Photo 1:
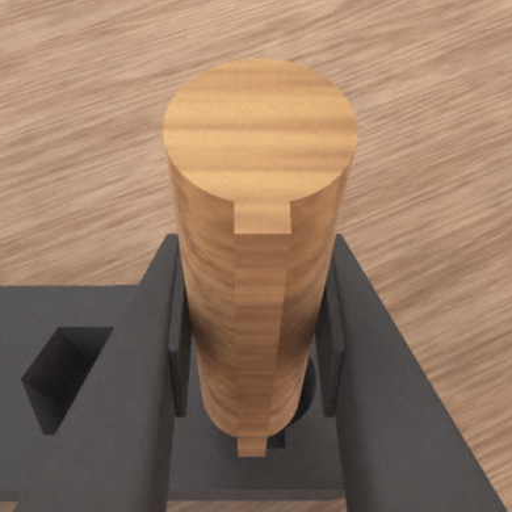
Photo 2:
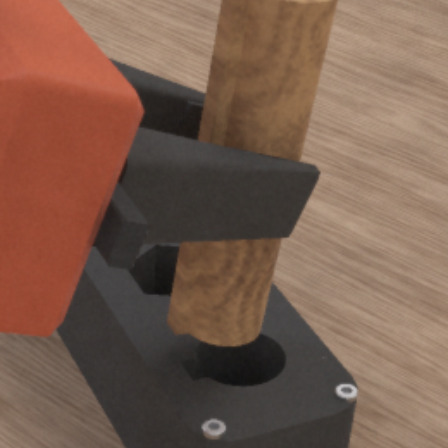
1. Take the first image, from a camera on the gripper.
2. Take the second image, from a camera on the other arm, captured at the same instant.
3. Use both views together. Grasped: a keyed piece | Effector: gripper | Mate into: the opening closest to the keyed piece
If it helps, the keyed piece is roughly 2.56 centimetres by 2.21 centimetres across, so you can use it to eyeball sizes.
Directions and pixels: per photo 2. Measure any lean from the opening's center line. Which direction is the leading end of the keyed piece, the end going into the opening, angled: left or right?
left
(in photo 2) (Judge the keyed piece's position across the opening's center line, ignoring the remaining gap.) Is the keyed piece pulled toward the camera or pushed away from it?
pushed
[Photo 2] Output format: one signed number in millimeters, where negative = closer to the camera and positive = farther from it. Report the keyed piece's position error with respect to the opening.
1
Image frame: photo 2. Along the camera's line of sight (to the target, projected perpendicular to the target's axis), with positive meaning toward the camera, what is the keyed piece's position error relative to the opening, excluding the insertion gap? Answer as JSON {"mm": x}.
{"mm": -1}
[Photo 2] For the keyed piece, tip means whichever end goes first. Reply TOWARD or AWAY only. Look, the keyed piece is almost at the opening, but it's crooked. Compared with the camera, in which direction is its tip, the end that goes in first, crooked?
TOWARD
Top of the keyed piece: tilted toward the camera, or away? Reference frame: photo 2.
Away
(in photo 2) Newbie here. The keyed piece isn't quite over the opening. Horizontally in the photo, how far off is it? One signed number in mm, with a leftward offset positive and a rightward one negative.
+6 mm
